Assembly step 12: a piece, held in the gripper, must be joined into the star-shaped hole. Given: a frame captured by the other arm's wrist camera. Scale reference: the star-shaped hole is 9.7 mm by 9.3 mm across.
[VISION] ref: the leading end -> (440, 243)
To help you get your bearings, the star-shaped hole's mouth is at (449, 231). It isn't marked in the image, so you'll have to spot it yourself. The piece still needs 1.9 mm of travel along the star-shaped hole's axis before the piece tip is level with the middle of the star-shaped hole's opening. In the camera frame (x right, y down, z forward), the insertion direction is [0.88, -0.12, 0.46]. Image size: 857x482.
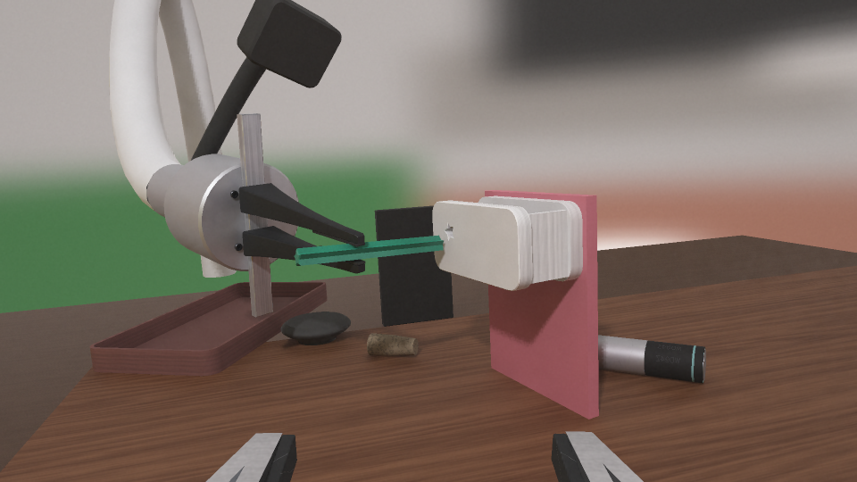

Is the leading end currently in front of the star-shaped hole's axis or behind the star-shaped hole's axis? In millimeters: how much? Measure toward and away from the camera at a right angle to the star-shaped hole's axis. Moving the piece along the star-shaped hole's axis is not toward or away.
8.4 mm behind
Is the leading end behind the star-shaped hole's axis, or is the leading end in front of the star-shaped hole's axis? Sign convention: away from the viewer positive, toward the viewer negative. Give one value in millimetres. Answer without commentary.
+8.4
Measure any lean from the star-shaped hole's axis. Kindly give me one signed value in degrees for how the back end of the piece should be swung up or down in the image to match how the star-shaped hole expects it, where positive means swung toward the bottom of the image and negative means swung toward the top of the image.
+2°
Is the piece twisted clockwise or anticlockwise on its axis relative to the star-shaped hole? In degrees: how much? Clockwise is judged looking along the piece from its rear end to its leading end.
Can't tell exactly from this view: somewhere between 16° clockwise and 13° anticlockwise. I'd look again from closer, or from another side.
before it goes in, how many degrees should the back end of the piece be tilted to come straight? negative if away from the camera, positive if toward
-6°
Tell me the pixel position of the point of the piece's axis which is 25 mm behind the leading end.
(403, 247)
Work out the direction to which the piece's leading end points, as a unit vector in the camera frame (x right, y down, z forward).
[0.83, -0.08, 0.55]
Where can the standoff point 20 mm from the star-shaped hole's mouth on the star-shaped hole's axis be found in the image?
(417, 235)
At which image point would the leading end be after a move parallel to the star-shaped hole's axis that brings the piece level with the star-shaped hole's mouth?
(443, 243)
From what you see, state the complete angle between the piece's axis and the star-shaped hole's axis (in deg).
6
